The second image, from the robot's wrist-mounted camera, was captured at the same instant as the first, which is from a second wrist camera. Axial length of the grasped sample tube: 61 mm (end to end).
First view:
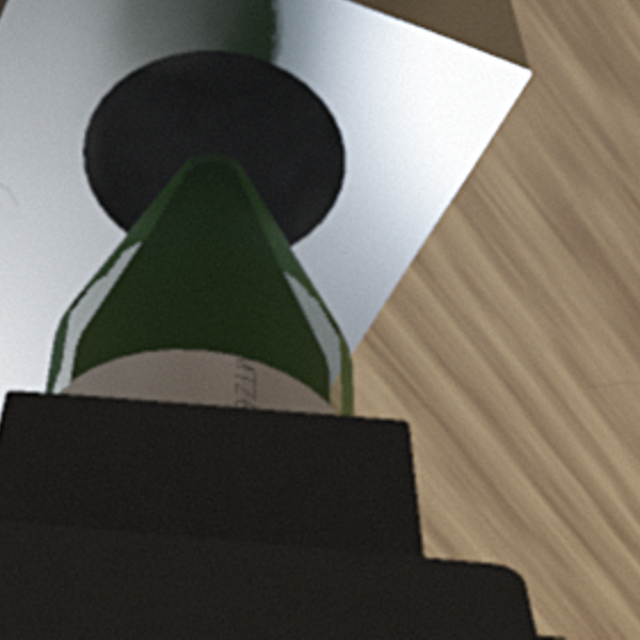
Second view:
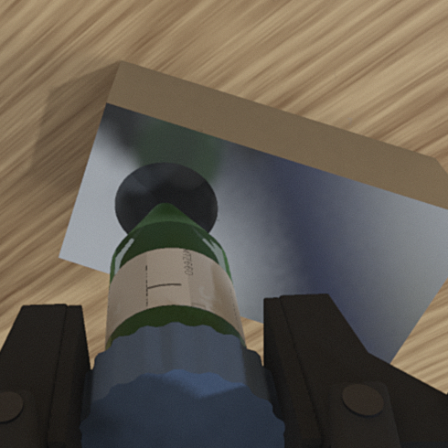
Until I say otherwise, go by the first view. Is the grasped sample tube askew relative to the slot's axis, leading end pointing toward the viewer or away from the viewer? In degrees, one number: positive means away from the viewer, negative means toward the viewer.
-5

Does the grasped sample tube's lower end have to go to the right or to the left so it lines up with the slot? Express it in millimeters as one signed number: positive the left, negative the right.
0.0

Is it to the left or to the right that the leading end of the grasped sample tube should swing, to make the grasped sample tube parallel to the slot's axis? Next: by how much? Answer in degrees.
1 degree left

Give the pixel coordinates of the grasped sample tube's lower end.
(212, 177)

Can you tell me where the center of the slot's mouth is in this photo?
(213, 161)

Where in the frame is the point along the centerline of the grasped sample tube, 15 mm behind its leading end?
(204, 304)

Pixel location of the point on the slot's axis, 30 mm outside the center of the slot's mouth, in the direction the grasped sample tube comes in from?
(202, 412)

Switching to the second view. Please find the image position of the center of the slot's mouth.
(165, 208)

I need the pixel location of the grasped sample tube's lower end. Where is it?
(165, 213)

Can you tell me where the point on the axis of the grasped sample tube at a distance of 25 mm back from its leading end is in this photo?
(169, 282)

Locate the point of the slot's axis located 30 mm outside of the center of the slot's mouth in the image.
(158, 290)

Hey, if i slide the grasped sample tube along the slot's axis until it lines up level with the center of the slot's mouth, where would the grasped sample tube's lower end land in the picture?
(165, 208)

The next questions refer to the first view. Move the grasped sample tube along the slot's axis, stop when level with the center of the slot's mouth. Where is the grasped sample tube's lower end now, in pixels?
(213, 161)
